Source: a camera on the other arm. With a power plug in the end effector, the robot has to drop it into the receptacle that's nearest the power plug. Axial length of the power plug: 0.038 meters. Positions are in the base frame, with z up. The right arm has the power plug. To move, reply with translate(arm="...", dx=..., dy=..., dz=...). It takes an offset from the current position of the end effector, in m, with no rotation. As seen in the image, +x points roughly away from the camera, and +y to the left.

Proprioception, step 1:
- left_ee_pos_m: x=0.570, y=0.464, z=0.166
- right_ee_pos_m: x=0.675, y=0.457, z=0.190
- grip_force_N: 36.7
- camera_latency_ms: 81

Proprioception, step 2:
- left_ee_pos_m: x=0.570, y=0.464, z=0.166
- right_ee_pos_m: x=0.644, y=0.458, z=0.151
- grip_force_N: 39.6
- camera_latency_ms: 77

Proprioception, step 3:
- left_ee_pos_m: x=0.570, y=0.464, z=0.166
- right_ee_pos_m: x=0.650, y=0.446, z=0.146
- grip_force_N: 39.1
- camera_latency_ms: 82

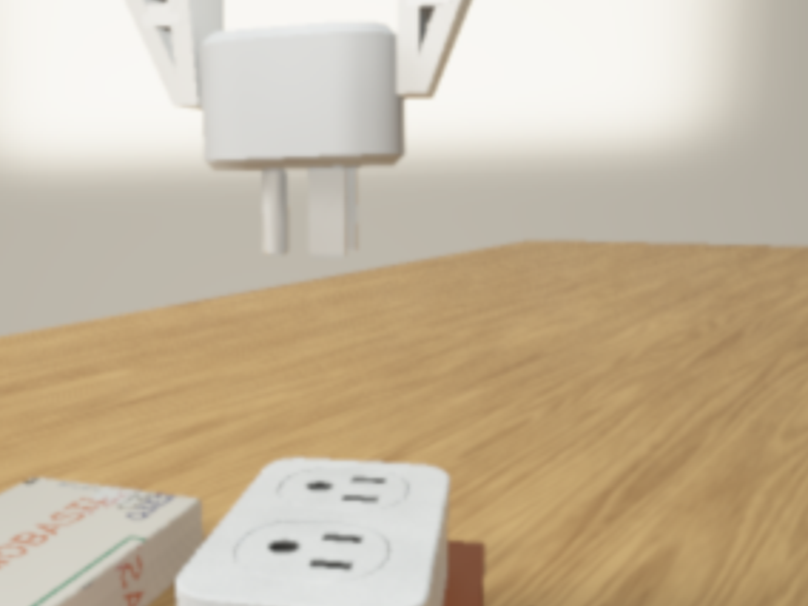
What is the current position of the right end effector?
x=0.650, y=0.446, z=0.146
